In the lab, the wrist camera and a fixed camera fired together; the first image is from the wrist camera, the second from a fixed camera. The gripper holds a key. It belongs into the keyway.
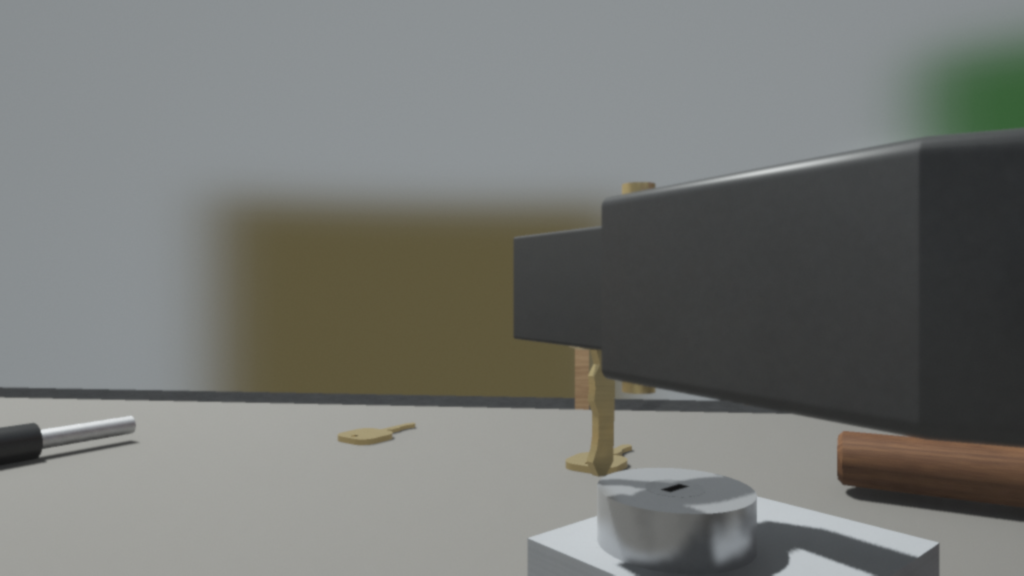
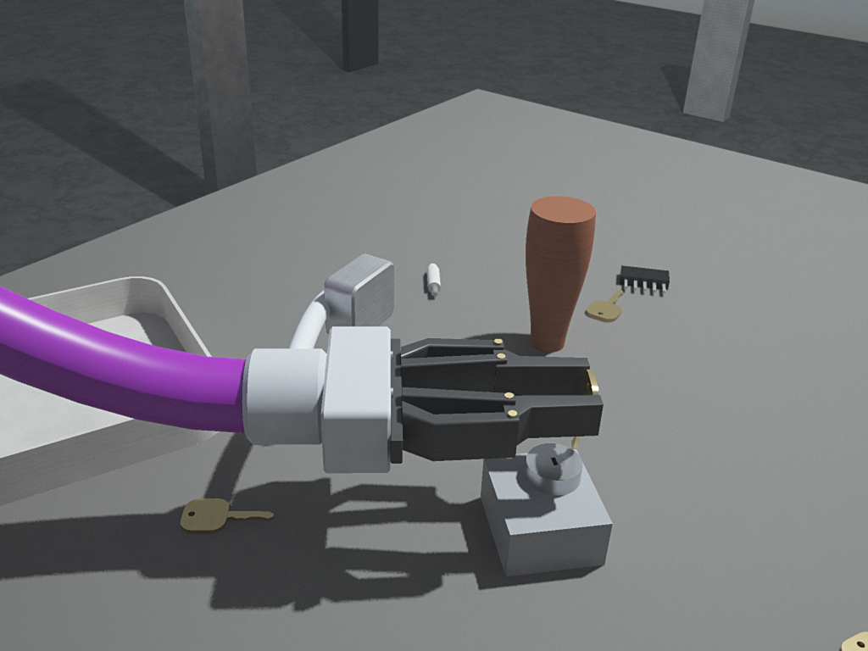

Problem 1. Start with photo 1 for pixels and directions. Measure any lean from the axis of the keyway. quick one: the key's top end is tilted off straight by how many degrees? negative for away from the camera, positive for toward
-7°
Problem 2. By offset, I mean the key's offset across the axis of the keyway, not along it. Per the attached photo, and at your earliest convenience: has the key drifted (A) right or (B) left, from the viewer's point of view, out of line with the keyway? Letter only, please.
B
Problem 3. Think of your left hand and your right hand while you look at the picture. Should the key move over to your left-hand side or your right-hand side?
It should move over to the right-hand side.
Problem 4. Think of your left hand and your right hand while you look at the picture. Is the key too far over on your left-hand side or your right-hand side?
It's too far over on the left-hand side.
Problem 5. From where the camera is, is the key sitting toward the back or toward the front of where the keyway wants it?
back
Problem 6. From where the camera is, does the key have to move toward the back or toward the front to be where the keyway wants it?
front
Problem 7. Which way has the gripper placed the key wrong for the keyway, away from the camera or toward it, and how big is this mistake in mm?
Away from the camera, 2 mm.
